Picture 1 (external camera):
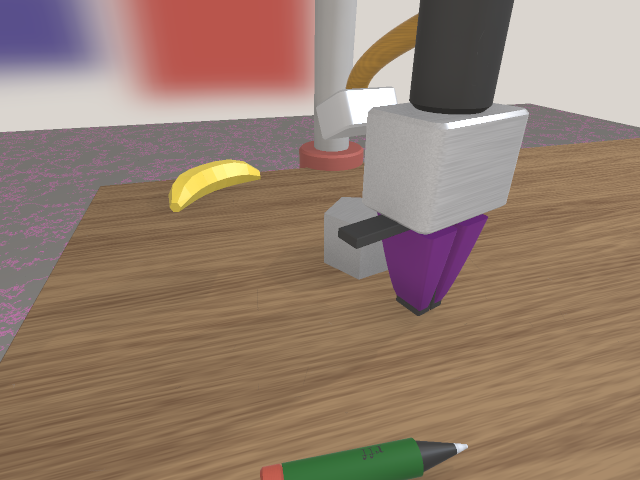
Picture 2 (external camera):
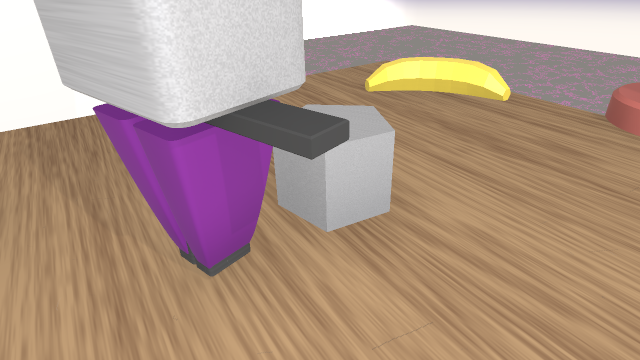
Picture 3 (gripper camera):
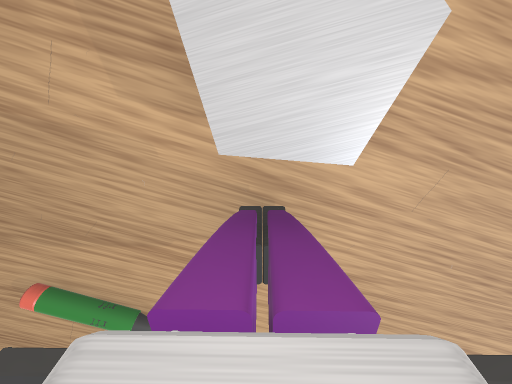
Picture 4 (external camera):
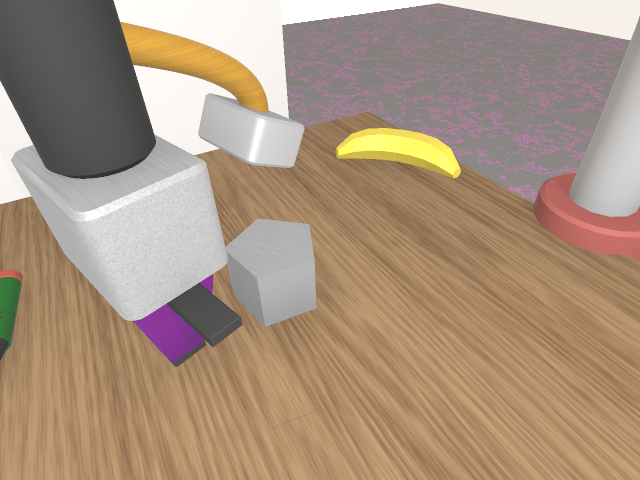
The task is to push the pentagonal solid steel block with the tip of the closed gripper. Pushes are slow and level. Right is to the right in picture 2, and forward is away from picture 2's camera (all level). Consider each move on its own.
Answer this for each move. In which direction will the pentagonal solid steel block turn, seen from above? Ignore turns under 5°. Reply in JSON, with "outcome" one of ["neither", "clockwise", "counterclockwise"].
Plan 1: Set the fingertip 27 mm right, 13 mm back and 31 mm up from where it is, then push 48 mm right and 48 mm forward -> {"outcome": "counterclockwise"}
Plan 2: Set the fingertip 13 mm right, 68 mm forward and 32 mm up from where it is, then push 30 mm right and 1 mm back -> {"outcome": "clockwise"}
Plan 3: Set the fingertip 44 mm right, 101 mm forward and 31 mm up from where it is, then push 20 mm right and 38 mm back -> {"outcome": "clockwise"}
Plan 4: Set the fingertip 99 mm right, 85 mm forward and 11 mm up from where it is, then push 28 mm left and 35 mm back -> {"outcome": "clockwise"}
